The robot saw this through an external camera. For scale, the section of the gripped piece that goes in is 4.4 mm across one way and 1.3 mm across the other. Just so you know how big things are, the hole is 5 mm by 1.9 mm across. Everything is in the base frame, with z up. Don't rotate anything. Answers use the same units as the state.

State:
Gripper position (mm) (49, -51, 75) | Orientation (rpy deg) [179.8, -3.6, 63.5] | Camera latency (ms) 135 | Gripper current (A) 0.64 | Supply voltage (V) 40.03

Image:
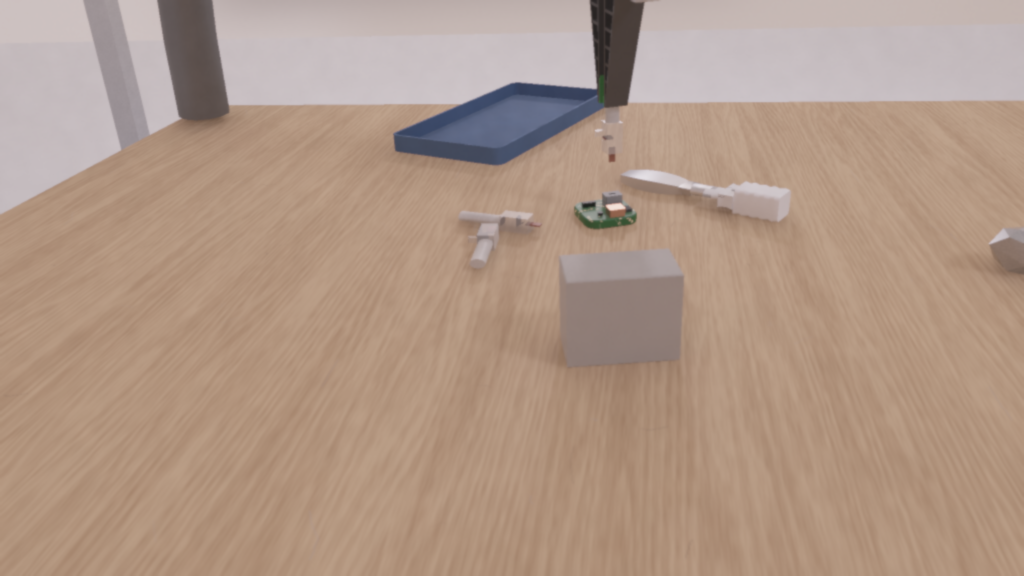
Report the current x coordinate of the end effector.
49 mm
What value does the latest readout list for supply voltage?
40.03 V
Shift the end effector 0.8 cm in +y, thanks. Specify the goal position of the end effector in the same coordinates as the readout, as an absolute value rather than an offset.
(49, -43, 75)
